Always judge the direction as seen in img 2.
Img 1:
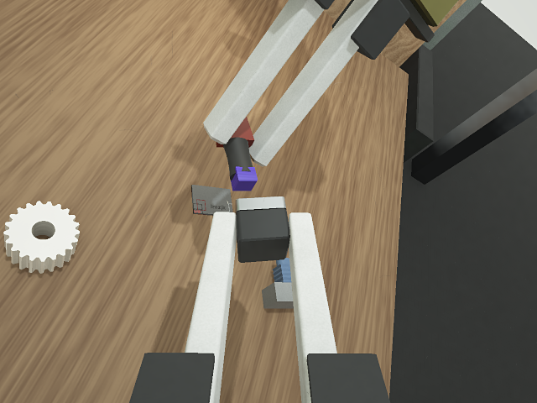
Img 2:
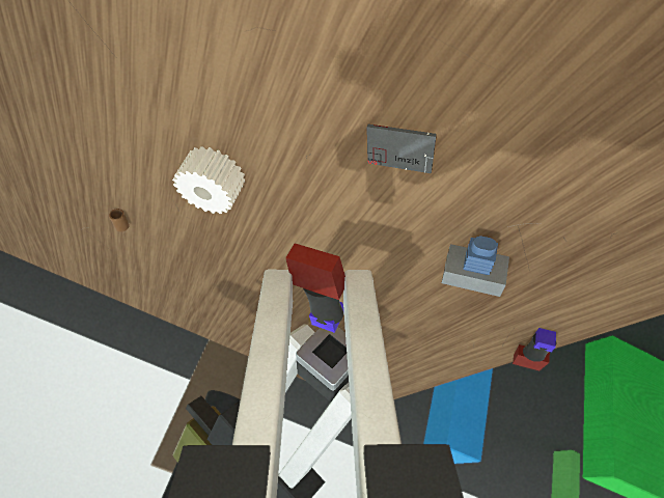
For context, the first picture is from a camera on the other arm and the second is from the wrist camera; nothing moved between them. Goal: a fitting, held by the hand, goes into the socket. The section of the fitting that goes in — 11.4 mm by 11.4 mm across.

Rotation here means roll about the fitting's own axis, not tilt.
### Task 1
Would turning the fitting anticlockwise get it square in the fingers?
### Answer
yes
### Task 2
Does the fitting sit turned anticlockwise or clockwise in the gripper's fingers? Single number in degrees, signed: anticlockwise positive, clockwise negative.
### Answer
-25
